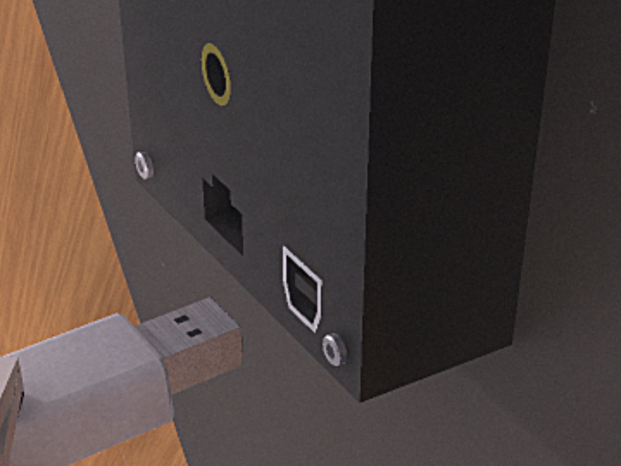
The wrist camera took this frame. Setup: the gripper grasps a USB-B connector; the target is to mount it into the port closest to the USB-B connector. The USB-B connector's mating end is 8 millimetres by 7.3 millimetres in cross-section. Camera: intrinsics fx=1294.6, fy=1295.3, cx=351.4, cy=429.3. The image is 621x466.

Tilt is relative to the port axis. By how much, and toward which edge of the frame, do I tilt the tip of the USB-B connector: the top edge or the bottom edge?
2.9° toward the bottom edge
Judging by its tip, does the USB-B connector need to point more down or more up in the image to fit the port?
down
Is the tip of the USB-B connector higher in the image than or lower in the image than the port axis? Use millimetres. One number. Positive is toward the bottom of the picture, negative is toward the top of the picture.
2.2
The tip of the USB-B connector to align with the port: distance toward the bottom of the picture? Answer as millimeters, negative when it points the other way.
-2.2
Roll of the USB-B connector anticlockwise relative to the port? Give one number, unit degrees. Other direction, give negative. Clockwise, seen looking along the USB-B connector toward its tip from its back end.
0.0
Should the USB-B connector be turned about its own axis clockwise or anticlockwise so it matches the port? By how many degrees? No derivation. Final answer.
0.0 degrees
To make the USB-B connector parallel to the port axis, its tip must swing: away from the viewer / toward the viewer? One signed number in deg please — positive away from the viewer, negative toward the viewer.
1.3
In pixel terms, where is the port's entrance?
(301, 291)
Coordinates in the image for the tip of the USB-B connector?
(229, 333)
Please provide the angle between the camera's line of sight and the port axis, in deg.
64.9 degrees
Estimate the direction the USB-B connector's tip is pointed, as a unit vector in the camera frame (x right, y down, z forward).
[0.84, -0.38, 0.40]
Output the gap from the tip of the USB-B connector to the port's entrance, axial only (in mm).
11.8 mm
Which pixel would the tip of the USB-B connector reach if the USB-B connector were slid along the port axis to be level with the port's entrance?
(305, 307)
